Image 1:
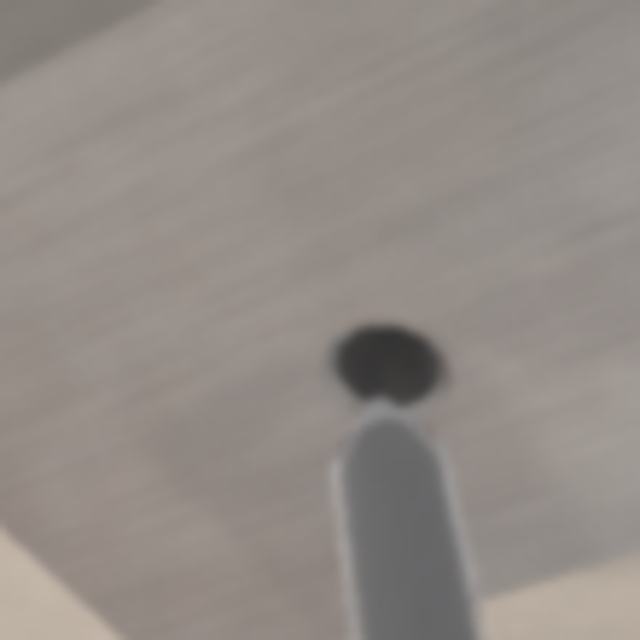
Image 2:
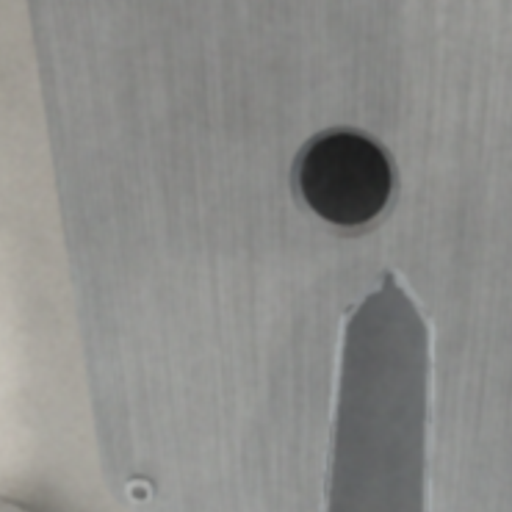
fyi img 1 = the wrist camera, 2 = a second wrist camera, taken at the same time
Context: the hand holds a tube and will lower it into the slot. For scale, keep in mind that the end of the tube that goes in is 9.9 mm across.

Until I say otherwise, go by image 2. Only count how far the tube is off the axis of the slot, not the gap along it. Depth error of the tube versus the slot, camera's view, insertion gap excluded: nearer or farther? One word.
farther
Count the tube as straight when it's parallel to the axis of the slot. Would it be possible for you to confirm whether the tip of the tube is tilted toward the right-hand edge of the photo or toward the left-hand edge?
It is tilted toward the left-hand edge.
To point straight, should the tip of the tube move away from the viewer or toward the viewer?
away
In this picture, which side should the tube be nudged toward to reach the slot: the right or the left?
It should be nudged toward the left.
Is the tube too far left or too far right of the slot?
right
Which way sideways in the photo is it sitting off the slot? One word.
right
